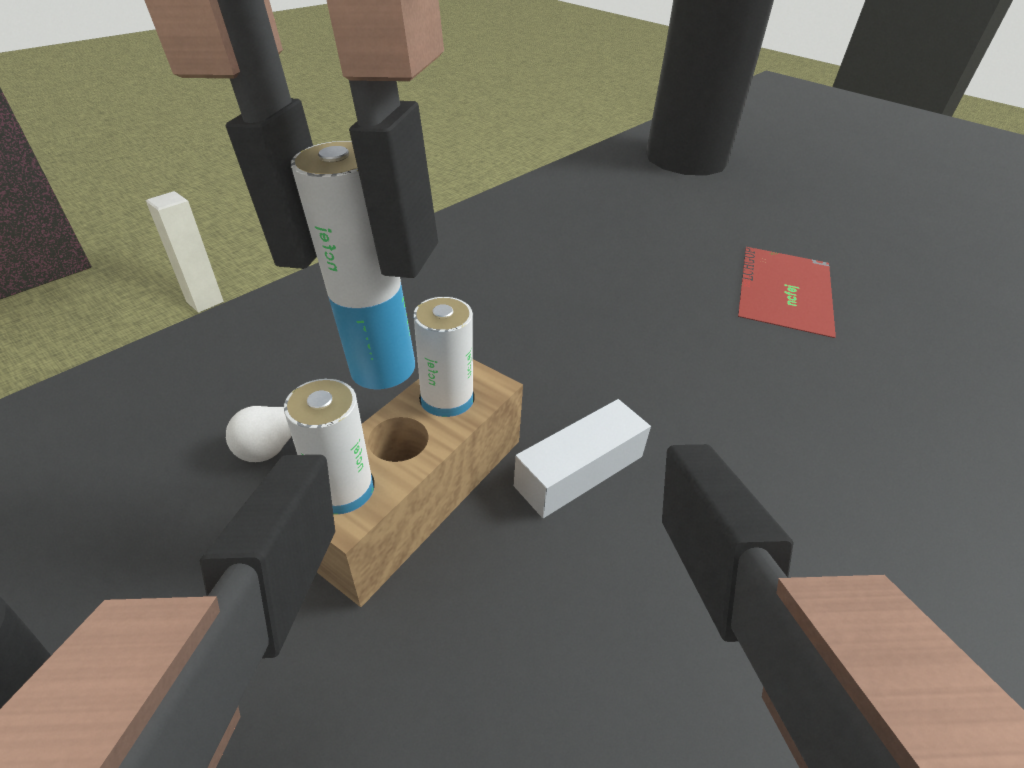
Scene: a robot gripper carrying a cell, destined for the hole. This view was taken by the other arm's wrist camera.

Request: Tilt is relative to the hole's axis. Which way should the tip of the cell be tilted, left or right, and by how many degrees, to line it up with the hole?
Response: Left, 3.6 degrees
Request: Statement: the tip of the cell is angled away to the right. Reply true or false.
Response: true
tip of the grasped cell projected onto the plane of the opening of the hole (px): [394, 446]
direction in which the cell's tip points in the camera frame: [0.02, 0.72, 0.69]
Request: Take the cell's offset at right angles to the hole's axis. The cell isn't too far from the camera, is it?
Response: No, it isn't.
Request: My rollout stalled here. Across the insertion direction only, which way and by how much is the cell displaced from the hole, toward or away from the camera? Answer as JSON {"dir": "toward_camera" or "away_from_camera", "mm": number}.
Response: {"dir": "toward_camera", "mm": 4}
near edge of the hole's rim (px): [401, 461]
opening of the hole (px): [398, 438]
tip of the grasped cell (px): [383, 367]
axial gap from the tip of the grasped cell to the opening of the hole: 3.9 cm
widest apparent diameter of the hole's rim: 61 px
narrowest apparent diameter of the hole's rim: 44 px
